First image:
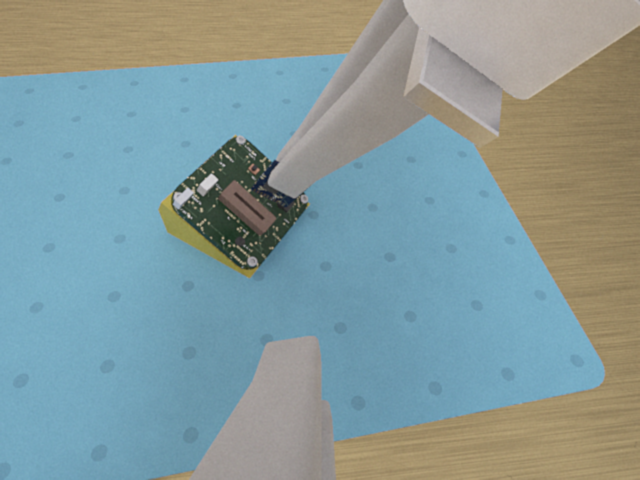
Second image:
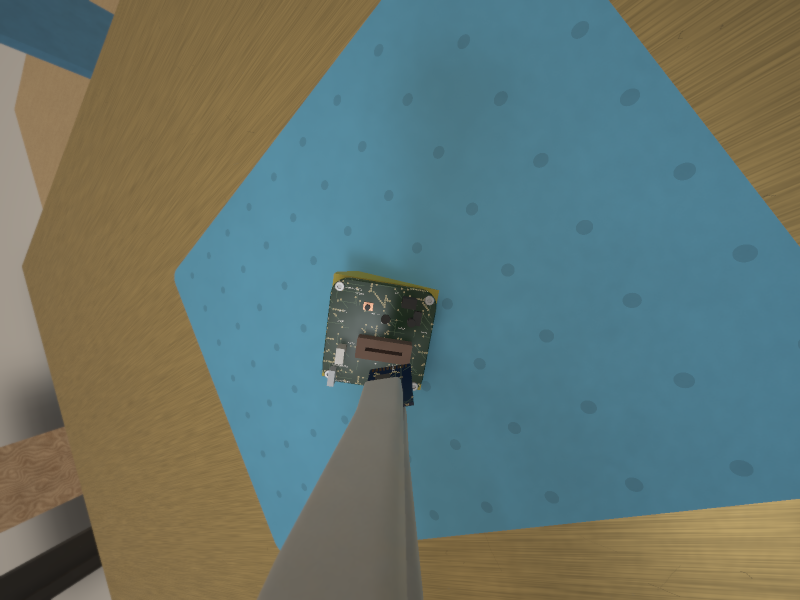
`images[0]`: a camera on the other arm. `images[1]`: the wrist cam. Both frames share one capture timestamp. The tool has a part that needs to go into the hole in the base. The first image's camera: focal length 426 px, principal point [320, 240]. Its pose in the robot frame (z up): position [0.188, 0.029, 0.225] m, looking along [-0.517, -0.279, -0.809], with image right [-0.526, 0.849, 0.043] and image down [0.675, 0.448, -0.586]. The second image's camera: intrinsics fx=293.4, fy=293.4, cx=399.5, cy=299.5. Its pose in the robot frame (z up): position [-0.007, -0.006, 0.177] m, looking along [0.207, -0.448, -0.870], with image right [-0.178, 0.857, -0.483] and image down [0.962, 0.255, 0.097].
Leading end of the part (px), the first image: [268, 197]
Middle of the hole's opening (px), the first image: [249, 206]
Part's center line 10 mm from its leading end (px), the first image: [275, 191]
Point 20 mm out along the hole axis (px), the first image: [260, 193]
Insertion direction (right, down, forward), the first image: [-0.46, 0.30, 0.84]
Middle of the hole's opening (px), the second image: [383, 351]
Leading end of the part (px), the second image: [390, 367]
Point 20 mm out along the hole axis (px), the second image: [381, 365]
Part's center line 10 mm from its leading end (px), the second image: [389, 376]
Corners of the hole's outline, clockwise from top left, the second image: [365, 347], [402, 352], [401, 356], [364, 350]
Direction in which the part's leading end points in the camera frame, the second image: [0.00, -0.24, 0.97]
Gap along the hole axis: 22.0 mm
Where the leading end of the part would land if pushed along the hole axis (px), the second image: [391, 352]
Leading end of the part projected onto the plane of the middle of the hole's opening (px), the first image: [255, 211]
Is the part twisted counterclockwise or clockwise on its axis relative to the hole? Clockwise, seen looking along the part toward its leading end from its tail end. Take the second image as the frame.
Counterclockwise
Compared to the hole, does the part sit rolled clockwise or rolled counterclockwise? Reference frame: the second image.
Counterclockwise
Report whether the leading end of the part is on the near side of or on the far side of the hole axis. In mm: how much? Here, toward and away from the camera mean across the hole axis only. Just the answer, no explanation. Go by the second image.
0.0 mm
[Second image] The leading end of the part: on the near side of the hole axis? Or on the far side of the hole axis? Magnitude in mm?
0.0 mm
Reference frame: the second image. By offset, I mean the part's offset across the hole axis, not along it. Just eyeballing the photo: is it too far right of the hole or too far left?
It's too far right.
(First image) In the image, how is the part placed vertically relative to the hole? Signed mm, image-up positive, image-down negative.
-2.6 mm
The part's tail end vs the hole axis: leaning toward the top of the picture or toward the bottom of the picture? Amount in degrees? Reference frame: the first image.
2 deg down
